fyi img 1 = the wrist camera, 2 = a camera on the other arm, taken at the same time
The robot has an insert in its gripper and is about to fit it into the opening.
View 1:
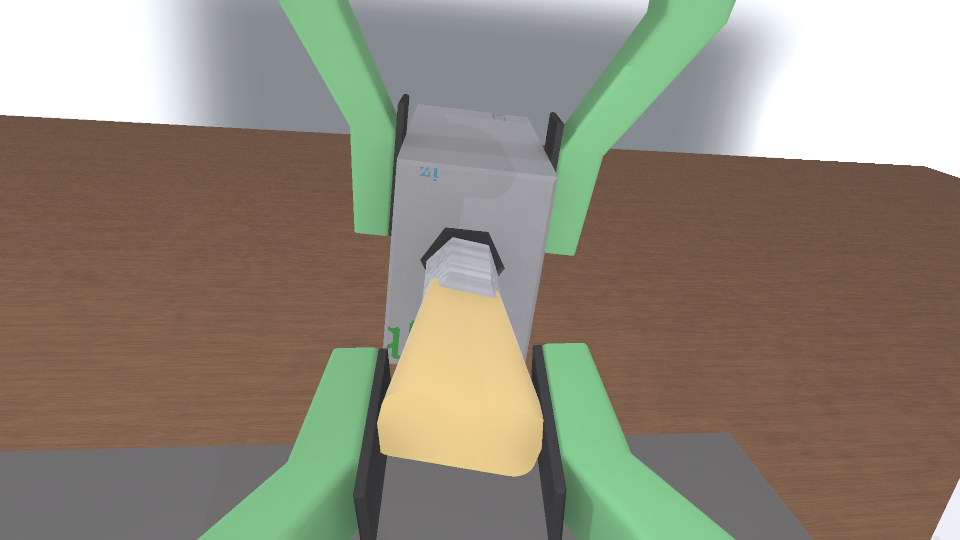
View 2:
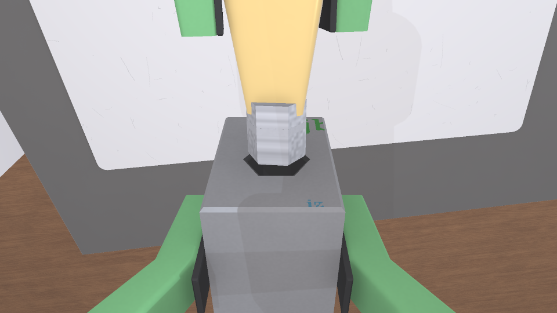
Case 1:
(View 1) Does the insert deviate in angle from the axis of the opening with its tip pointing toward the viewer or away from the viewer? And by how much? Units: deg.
8 deg toward

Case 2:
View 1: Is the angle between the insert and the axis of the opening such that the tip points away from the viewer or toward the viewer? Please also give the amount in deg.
8 deg toward

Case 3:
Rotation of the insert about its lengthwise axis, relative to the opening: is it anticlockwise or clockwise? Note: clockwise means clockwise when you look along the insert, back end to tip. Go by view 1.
clockwise

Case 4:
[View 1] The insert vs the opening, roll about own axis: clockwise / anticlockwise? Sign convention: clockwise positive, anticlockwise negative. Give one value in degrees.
8

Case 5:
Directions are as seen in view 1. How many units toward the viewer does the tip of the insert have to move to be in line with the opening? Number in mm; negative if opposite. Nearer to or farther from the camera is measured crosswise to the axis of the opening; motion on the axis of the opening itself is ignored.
0

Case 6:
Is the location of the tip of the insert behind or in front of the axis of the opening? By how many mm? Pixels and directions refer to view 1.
0 mm
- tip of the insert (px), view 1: [462, 266]
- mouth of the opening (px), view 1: [462, 264]
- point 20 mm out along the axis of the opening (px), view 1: [462, 310]
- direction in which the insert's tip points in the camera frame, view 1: [-0.02, -0.52, 0.86]
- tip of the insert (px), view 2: [276, 155]
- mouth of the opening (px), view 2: [276, 159]
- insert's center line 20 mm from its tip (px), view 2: [275, 74]
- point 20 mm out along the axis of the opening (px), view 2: [276, 83]
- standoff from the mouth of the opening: 1 mm
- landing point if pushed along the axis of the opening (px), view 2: [276, 159]
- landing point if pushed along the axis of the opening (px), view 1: [462, 264]
